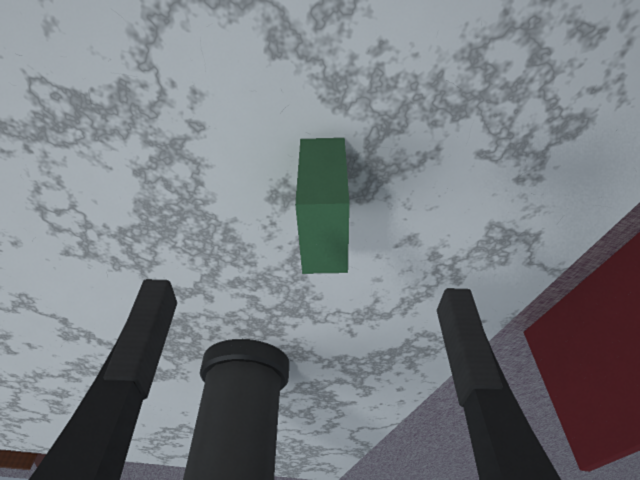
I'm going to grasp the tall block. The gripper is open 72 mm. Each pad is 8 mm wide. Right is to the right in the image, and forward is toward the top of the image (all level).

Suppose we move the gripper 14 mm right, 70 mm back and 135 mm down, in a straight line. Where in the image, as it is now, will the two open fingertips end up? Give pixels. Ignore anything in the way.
(280, 192) and (394, 196)

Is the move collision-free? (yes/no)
yes

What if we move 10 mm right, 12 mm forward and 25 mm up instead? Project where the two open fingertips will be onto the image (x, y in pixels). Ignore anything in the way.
(177, 350) and (523, 358)

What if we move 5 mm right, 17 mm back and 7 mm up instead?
(200, 348) and (450, 355)

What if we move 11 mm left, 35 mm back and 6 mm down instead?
(173, 343) and (384, 348)

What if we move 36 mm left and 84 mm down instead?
(140, 132) and (313, 138)

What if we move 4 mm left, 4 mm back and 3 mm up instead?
(159, 307) and (423, 314)

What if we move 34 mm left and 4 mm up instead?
(41, 304) and (315, 311)

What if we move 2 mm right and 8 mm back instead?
(190, 308) and (442, 316)

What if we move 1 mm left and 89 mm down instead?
(227, 126) and (395, 133)
